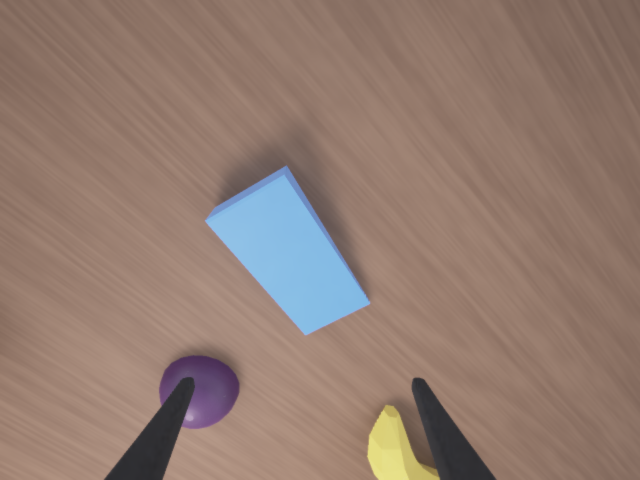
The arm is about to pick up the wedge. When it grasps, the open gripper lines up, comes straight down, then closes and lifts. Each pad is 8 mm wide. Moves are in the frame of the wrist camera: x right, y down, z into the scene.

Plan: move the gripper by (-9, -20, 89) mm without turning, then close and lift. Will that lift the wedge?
No

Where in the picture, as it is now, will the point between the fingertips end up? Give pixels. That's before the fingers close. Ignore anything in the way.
(295, 299)

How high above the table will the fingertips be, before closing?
9 mm

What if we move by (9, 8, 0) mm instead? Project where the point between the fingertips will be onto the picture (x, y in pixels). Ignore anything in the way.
(325, 403)

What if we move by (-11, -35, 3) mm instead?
(278, 295)

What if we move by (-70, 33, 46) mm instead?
(175, 411)

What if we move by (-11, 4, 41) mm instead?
(287, 359)

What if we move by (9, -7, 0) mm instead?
(326, 365)

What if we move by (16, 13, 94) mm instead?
(335, 347)

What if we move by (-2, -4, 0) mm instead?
(299, 374)
